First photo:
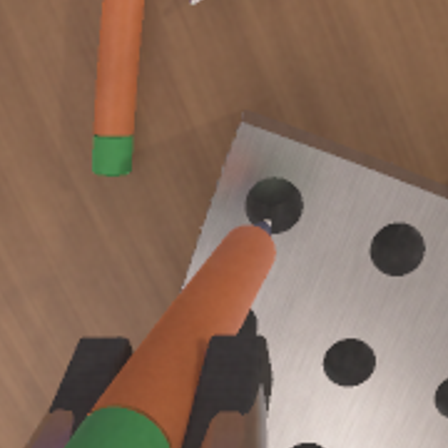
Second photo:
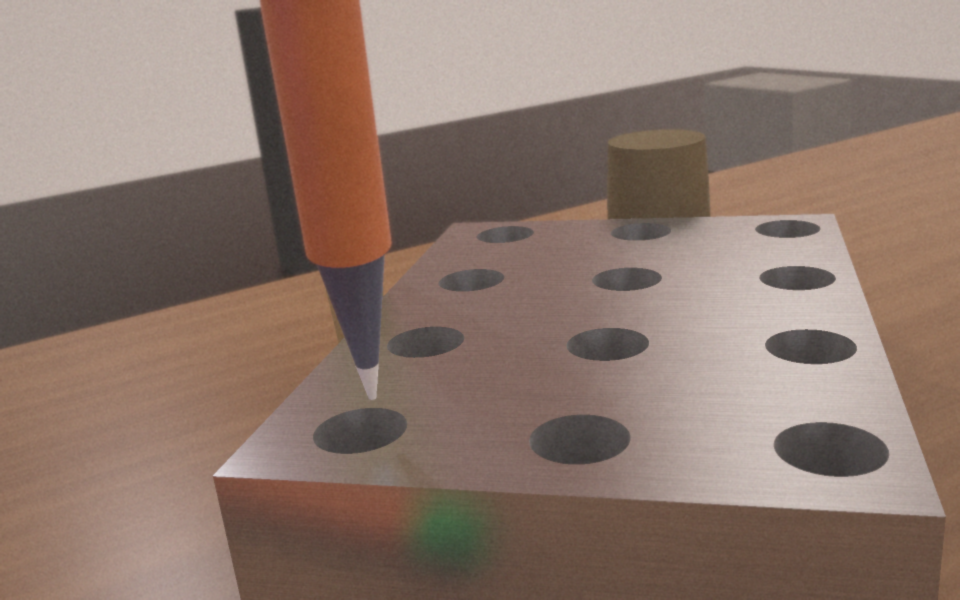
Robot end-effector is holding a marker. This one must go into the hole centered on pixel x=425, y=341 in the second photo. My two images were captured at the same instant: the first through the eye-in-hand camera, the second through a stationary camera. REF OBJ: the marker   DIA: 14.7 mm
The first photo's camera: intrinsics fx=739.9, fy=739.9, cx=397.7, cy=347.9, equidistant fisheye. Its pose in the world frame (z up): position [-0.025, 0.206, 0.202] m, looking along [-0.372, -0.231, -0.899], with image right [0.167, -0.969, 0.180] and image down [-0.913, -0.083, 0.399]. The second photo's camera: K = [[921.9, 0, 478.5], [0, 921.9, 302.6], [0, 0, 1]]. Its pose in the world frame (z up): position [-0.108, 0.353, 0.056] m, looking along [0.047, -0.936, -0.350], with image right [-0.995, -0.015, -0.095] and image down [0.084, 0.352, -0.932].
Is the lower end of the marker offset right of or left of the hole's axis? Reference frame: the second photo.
left

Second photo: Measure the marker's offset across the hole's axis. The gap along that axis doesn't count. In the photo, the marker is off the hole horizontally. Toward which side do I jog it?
The right side

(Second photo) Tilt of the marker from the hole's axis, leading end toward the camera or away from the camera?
away

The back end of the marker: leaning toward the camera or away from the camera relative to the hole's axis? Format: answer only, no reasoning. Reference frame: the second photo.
toward

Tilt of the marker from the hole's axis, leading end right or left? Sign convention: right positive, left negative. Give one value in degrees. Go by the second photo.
0

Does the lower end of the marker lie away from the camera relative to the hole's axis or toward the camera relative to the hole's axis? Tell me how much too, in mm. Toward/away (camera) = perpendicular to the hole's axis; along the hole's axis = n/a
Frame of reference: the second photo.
toward, 42 mm

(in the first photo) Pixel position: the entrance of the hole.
(397, 249)

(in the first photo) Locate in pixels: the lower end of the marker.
(268, 222)

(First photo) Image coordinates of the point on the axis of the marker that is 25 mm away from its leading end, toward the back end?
(253, 244)

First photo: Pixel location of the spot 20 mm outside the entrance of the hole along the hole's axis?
(409, 268)

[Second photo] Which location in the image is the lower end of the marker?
(372, 397)

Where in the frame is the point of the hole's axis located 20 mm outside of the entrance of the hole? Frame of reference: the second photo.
(415, 261)

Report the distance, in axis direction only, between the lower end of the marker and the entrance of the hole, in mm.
7 mm

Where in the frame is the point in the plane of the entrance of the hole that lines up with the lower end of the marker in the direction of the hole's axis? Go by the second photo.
(377, 432)

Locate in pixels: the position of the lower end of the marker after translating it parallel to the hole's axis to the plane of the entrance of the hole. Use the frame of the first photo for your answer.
(268, 216)

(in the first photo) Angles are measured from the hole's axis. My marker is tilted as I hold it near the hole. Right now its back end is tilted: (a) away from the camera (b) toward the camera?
b
